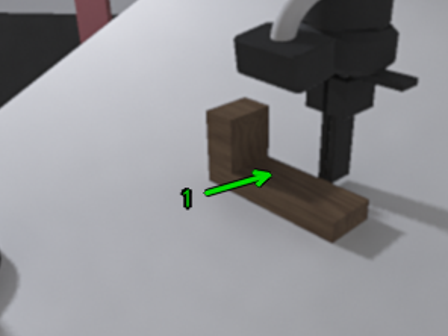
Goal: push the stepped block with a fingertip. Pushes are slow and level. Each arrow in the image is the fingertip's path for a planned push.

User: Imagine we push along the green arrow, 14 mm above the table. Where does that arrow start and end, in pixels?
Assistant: From (207, 193) to (268, 174)

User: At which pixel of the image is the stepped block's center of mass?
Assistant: (266, 168)

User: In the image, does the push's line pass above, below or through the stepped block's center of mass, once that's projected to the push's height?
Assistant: Through it

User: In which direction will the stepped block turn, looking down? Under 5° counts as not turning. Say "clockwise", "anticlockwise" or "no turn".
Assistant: no turn
